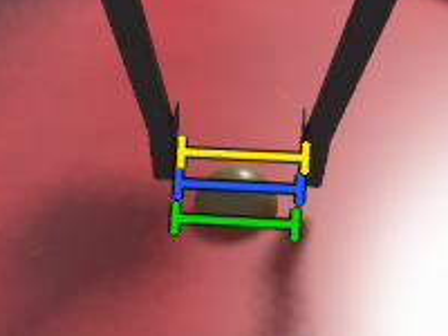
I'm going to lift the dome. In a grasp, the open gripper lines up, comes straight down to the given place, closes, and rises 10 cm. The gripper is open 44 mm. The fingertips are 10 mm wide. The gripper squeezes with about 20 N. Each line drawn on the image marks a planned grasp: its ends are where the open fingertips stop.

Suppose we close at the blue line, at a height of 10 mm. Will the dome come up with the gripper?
No
